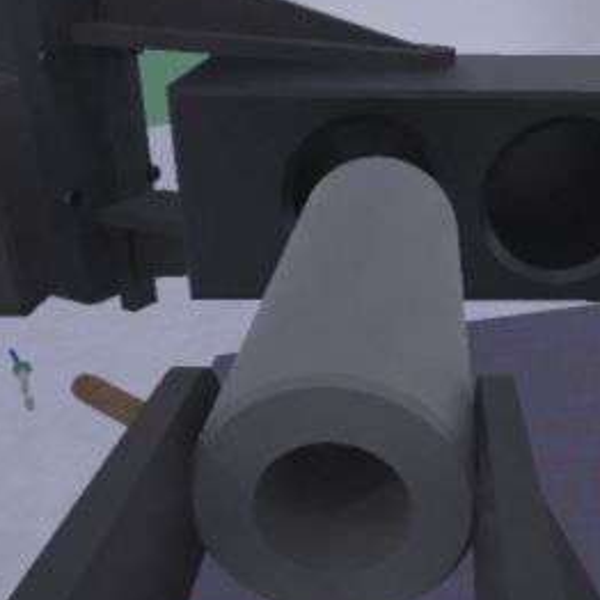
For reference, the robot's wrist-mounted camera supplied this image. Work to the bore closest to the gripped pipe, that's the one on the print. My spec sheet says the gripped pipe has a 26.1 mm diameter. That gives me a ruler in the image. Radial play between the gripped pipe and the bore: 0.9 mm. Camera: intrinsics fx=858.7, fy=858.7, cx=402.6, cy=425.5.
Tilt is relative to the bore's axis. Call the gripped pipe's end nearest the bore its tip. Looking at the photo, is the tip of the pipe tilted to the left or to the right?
To the right.
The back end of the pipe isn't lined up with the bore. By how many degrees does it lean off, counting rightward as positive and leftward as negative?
-3°
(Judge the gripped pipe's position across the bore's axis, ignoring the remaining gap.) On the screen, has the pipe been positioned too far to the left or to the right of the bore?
It has been positioned too far to the right.
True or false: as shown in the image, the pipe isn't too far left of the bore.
True
